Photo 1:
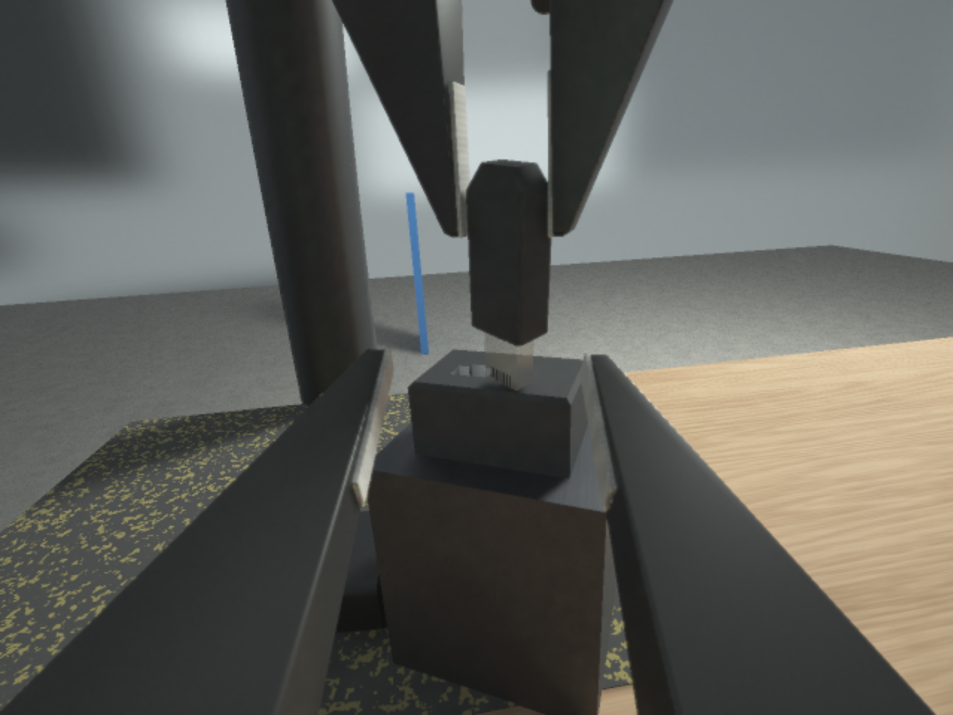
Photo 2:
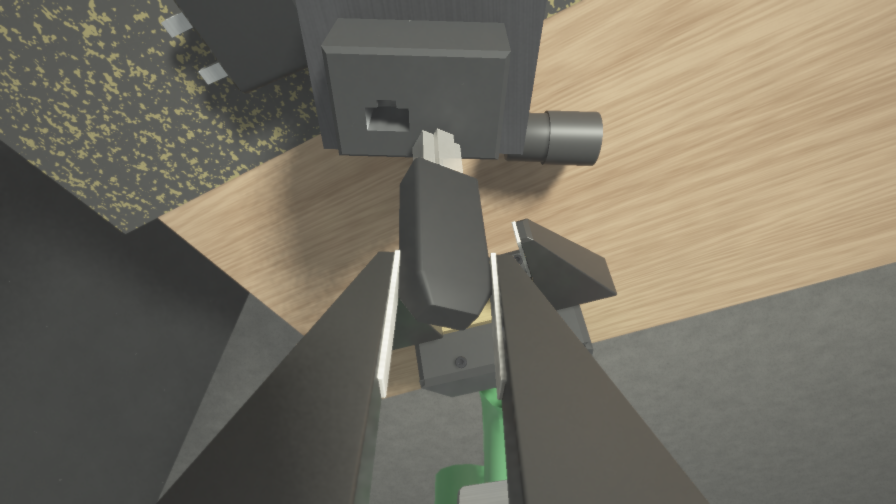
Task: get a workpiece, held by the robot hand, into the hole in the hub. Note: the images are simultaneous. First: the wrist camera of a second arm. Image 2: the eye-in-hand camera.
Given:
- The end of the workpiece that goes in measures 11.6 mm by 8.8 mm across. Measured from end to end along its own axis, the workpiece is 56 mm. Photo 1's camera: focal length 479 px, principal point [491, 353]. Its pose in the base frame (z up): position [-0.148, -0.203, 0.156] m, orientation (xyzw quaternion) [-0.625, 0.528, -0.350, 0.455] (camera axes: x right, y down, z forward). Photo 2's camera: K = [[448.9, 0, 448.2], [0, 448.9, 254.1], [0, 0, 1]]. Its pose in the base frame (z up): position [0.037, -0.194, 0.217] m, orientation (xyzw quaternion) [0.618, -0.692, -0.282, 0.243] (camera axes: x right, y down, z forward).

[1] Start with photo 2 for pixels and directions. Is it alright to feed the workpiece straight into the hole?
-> Not yet. Swing the workpiece's rear end 5.5 deg left and 7.1 deg toward the camera, pivoting on its leading end. Roll it 26.4 deg counterclockwise, as seen from its rear end. Move the workpiece 14.3 mm left and 4.4 mm toward the camera. Then slide it straight in.
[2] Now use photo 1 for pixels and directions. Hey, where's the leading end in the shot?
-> [508, 378]
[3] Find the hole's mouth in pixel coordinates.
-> [472, 371]
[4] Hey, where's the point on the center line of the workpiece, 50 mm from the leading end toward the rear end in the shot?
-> [508, 190]
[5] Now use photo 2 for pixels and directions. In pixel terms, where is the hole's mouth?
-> [387, 119]
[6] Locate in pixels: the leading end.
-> [436, 145]
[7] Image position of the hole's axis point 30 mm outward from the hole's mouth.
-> [373, 182]
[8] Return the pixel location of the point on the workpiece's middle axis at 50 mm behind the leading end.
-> [446, 293]
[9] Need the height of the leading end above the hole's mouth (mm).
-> 1.7 mm
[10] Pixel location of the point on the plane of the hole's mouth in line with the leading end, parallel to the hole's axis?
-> [436, 142]
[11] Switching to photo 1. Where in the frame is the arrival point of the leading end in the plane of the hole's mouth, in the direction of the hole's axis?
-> [509, 384]
